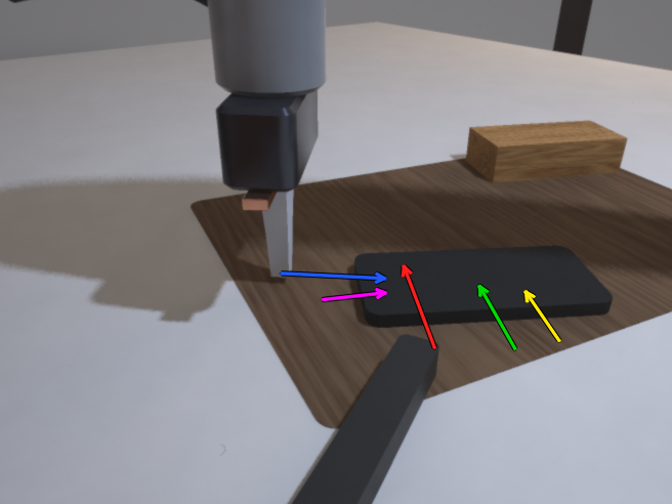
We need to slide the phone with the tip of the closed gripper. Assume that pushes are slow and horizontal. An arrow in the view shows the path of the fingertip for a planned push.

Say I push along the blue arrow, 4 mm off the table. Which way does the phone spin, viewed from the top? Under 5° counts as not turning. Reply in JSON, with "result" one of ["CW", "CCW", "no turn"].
{"result": "no turn"}
